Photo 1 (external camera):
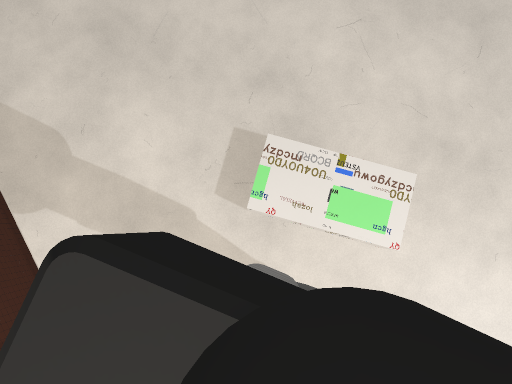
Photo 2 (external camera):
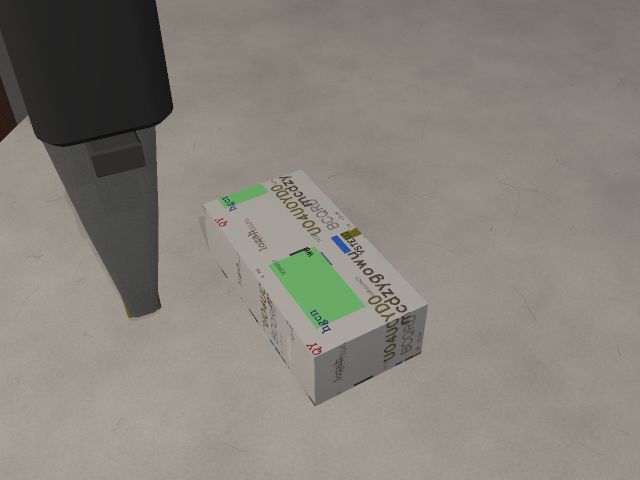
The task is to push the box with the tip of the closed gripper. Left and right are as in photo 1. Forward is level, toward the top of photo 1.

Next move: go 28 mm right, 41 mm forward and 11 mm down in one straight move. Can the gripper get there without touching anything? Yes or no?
No
